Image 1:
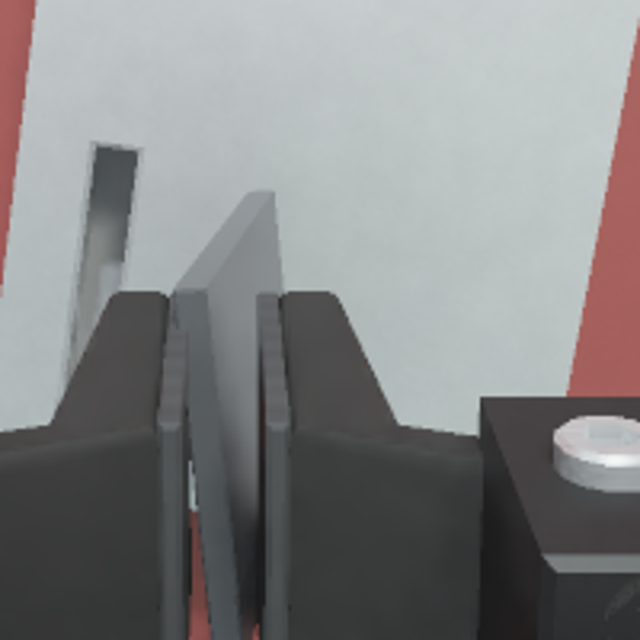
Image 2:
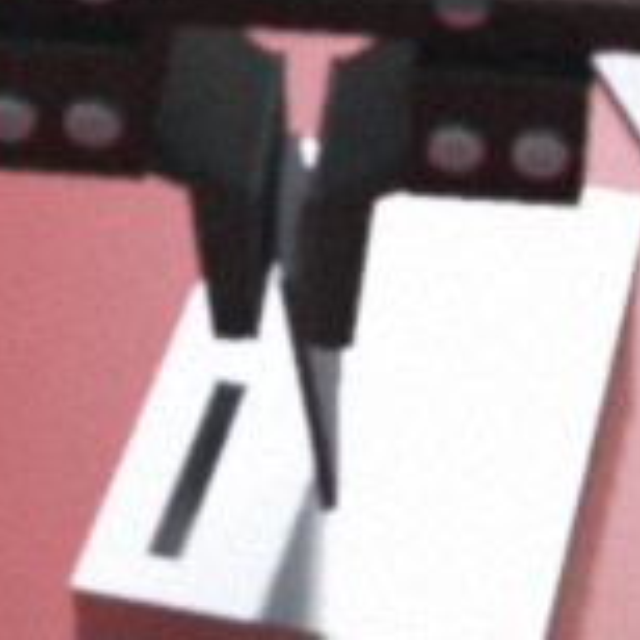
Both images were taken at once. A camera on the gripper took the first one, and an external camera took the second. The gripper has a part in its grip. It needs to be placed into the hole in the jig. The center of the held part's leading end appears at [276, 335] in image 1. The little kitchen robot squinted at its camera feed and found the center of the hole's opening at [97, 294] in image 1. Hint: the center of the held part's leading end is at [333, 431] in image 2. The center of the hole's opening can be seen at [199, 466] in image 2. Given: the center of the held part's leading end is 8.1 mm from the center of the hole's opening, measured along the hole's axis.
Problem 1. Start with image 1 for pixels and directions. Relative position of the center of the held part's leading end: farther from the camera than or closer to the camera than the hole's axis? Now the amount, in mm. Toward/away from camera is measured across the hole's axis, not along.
0 mm
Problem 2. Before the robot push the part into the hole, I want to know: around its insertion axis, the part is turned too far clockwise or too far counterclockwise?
Too far counterclockwise
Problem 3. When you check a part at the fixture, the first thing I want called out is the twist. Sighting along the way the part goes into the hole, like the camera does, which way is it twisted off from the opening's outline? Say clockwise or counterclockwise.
counterclockwise
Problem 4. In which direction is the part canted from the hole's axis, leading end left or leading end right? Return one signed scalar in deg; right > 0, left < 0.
9.7
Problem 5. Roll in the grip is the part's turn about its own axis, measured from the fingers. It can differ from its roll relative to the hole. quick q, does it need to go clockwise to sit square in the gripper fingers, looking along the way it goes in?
yes
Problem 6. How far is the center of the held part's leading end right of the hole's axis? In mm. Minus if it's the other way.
15
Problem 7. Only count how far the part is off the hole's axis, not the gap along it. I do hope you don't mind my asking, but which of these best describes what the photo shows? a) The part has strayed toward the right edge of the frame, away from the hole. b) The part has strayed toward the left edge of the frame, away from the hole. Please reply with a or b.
a
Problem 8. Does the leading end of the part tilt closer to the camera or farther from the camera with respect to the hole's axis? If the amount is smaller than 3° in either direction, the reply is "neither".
neither
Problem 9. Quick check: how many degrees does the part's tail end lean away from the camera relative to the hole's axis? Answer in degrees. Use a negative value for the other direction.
-1.9
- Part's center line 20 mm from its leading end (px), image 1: [238, 415]
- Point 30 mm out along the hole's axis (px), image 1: [66, 425]
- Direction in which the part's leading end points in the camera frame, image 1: [0.16, -0.15, 0.98]
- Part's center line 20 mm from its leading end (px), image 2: [306, 292]
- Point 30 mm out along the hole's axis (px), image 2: [196, 267]
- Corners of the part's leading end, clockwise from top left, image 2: [326, 355], [344, 352], [341, 512], [321, 515]
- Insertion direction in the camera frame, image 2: [-0.07, 0.85, 0.53]
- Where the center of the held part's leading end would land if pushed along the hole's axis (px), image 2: [332, 482]
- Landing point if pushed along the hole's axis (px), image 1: [272, 305]
